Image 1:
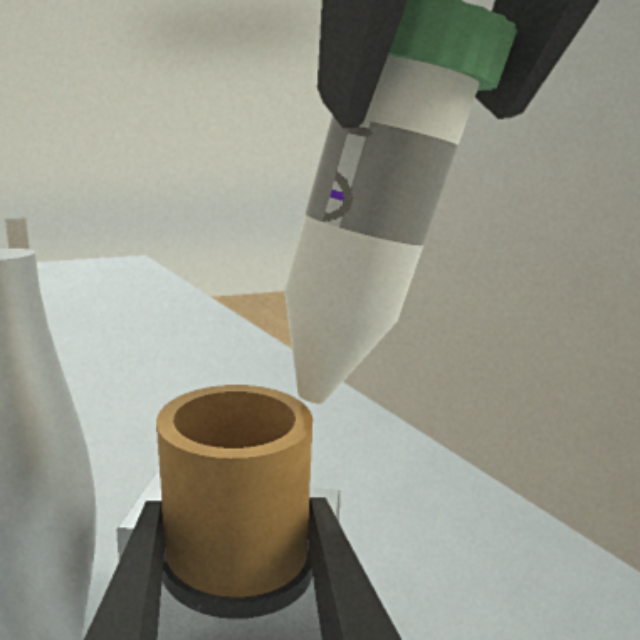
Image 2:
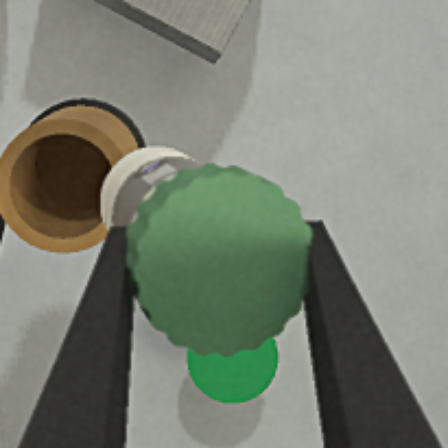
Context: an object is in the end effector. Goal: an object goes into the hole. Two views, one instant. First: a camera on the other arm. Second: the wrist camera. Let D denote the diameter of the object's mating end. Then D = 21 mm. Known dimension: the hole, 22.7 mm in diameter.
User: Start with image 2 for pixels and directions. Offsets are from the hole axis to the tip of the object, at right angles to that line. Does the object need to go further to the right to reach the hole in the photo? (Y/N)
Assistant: N

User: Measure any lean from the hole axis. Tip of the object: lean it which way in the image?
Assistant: Right

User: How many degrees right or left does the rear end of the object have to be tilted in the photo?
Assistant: 15° left.

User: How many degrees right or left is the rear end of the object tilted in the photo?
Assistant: 15° right.

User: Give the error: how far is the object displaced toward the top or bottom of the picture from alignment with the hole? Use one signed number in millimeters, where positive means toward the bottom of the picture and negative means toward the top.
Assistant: -0.8 mm

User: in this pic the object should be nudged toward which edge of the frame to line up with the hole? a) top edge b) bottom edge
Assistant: b

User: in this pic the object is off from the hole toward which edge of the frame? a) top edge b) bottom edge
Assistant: a
